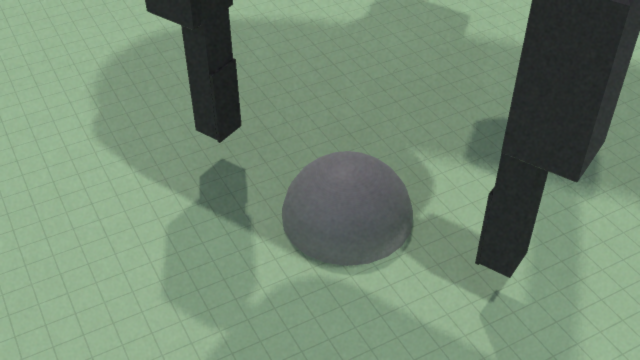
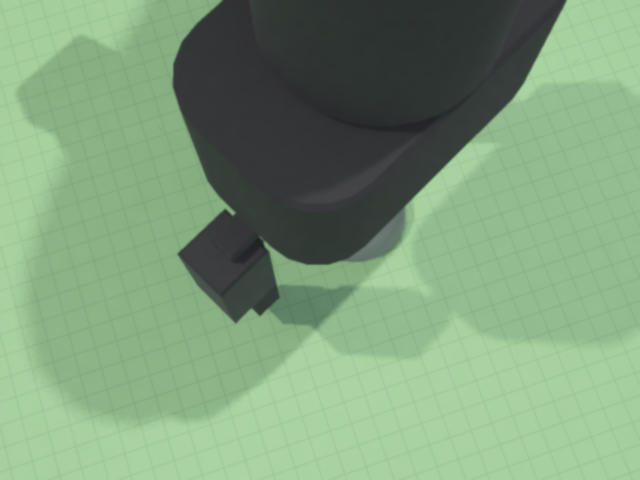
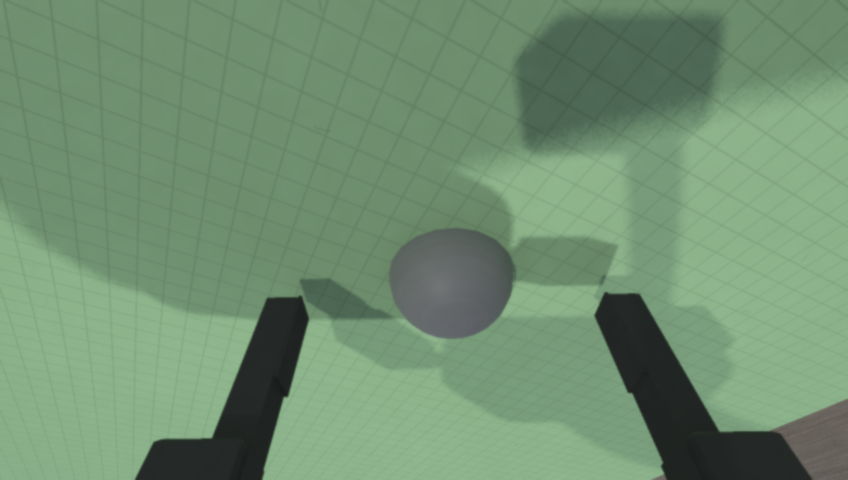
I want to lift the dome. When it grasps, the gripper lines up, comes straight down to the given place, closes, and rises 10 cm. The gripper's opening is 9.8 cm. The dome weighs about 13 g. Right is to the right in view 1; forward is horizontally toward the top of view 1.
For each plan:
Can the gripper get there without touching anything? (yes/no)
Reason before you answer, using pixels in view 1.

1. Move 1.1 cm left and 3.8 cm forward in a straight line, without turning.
Path of the gripper's tip: [346, 188] to [313, 117]
Height above the table: 1.3 cm to 1.3 cm
Nothing is in the way.
Answer: yes
